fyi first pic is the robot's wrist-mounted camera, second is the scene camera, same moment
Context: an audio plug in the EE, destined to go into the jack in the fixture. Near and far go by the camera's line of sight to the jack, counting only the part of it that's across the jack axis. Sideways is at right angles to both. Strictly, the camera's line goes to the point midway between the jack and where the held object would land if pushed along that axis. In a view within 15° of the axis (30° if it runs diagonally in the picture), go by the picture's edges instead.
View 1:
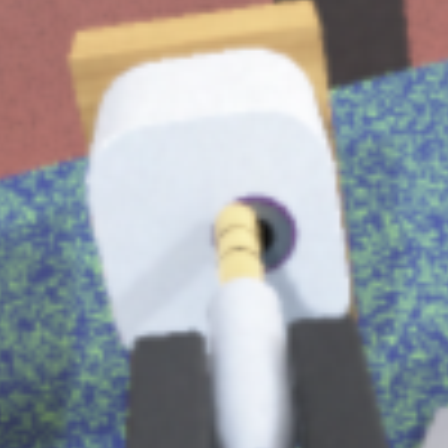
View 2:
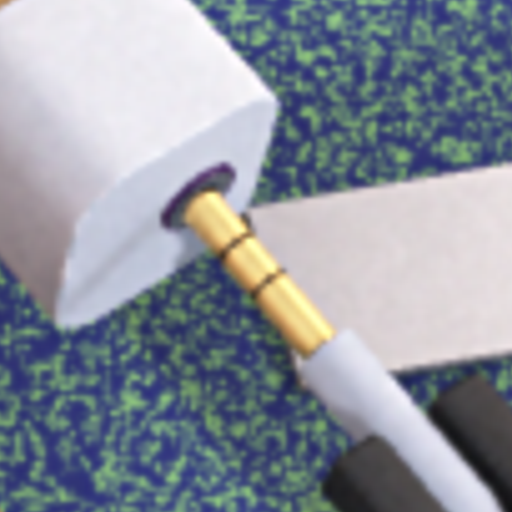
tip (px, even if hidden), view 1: (235, 219)
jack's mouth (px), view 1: (255, 236)
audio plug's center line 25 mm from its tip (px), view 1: (242, 293)
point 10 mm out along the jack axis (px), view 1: (258, 262)
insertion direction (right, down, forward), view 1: [-0.15, -0.39, 0.91]
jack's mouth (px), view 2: (200, 200)
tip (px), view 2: (196, 201)
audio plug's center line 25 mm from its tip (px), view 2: (303, 327)
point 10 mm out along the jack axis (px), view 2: (242, 248)
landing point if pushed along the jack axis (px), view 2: (190, 194)
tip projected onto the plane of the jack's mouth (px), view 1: (234, 216)
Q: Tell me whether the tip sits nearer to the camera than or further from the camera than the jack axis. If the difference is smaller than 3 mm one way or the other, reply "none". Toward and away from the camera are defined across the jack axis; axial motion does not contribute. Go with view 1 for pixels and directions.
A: nearer
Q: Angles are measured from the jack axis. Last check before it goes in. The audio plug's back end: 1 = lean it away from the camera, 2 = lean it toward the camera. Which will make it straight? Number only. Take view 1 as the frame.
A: 2
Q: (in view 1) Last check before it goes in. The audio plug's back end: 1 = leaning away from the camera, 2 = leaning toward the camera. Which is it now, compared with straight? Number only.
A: 1
